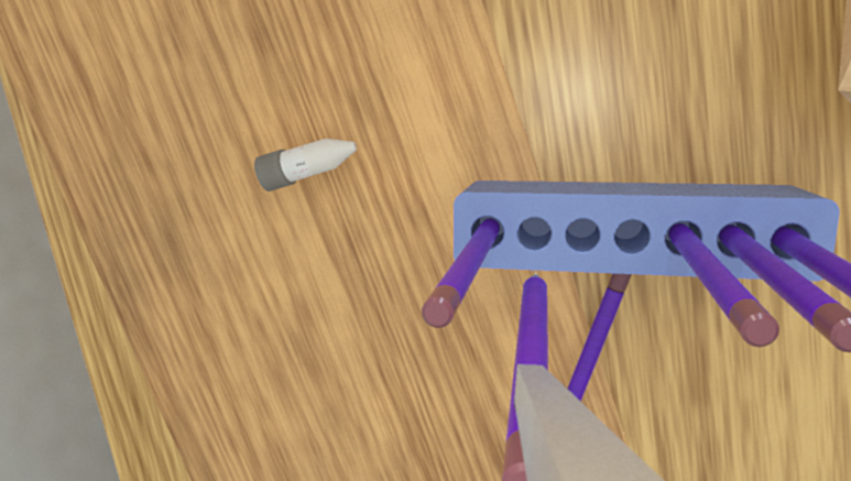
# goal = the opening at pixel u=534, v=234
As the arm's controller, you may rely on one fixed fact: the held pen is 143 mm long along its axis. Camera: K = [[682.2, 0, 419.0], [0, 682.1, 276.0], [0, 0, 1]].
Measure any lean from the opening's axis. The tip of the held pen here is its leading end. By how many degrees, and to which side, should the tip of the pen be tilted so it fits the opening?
2° to the right

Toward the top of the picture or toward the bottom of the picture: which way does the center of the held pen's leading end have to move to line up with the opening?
up

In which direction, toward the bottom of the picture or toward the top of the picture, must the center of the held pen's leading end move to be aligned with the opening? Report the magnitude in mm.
up, 9.9 mm

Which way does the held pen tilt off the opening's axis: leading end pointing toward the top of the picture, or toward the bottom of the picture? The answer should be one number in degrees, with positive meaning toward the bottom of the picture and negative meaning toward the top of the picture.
-1
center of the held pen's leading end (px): (535, 273)
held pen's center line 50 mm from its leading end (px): (533, 316)
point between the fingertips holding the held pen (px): (523, 423)
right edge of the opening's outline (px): (551, 234)
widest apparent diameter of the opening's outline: 34 px
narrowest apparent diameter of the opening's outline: 33 px
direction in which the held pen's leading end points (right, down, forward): [0.17, -0.26, 0.95]

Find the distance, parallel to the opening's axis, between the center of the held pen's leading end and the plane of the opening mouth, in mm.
Hard to tell from nearly end-on: probably 17 to 46 mm. A side view would help.
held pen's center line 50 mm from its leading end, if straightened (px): (527, 313)
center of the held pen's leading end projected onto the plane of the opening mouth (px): (538, 258)
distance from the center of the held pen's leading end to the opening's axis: 10.1 mm
